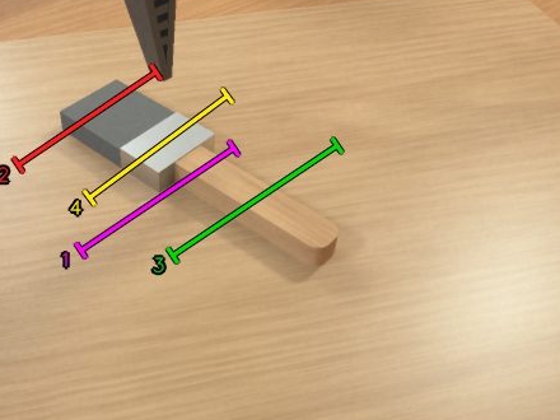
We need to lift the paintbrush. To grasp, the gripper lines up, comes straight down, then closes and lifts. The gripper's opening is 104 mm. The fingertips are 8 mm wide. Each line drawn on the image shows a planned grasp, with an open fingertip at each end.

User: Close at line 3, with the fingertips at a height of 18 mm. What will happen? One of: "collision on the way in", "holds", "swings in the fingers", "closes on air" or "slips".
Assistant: closes on air
